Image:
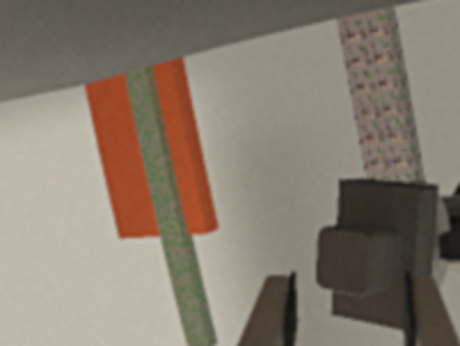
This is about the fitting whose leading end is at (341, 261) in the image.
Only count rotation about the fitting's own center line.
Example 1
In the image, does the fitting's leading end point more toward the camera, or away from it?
toward
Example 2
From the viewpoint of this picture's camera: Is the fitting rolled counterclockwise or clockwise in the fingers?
clockwise
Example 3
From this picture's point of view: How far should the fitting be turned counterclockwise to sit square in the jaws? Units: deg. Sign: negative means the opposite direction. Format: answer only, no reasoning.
10
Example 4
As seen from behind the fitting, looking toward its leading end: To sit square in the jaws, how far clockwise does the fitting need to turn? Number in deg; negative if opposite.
10
